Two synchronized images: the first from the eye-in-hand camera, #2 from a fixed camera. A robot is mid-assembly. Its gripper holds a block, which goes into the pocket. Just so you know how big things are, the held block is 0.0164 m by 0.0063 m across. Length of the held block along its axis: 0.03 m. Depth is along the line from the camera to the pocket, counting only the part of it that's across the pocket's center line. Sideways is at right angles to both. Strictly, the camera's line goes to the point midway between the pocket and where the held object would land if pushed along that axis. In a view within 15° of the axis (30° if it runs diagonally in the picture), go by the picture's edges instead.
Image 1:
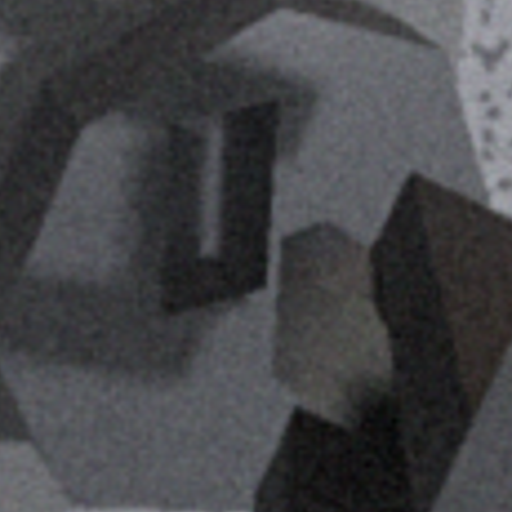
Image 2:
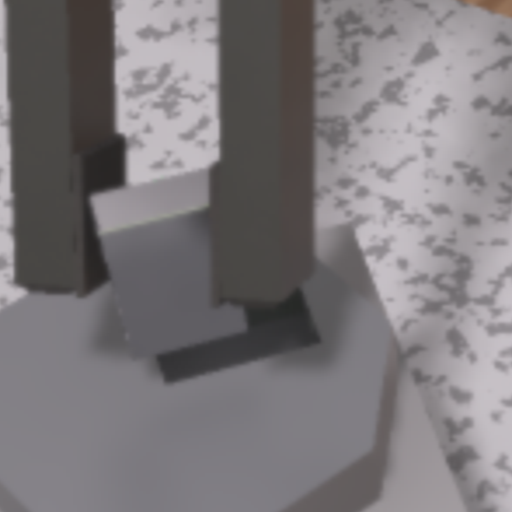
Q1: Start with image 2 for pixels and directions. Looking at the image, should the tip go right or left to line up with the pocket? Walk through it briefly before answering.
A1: Tip at [185, 328], pocket at [233, 332]
Gap along the axis ≈ 8.6 mm
Pushed straight in, it lands at [195, 369]
Its miss has a component of 45.2 px left
Scale that way ≈ 7.03 px/mm
Offset = 45.2 / 7.03 = 6.4 mm
Answer: Right
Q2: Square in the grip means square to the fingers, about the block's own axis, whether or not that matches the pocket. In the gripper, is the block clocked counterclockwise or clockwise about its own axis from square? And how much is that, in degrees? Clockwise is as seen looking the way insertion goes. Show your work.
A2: Across its tip, its midline runs from [128, 343] to [242, 313]
Square in the fingers, that would run from [127, 322] to [243, 335]
So it's rolled about 25° counterclockwise
Answer: Counterclockwise, 25°
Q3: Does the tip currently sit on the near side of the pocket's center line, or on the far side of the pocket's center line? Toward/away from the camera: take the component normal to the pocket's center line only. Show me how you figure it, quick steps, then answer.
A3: Image 2: tip at [185, 328], pocket at [233, 332]
Image 1: tip at [297, 296], pocket at [219, 209]
Let g be the gap along the axis, d the offset away from image 2's camera, and s the offset to the right in image 2
s ≈ -6.4 mm
In image 2 it looks 1.9 mm out along the axis: 0.69 g + 0.72 d + 0.01 s = 1.9
In image 1 it looks 12.1 mm out along the axis: 0.67 g - 0.51 d - 0.55 s = 12.1
Solving: g = 8.6 mm, d = -5.5 mm
Answer: Near side
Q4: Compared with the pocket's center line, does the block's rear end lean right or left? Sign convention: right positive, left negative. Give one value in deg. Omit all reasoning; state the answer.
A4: 1
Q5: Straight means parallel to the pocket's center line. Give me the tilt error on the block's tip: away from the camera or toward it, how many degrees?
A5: Away from the camera, 10°
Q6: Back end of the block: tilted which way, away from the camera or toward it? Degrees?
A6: Toward the camera, 10°
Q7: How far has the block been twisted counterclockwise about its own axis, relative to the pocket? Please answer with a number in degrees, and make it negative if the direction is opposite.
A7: 0
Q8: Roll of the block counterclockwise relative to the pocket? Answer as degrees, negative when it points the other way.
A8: 0
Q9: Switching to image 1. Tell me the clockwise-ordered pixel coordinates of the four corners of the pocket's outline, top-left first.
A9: [169, 123], [279, 99], [266, 288], [160, 319]
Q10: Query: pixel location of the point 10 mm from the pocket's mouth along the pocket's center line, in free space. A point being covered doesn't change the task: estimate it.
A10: [265, 257]
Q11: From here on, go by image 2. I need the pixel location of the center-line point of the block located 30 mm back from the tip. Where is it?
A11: [155, 199]
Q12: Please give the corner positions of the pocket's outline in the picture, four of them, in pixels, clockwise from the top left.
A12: [145, 322], [298, 281], [321, 342], [165, 385]
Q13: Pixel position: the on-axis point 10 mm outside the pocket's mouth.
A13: [222, 284]
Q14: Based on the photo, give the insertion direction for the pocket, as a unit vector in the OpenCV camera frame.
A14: [0.00, 0.61, 0.79]
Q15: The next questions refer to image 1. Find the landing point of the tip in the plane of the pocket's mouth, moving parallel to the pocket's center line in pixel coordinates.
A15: [258, 254]
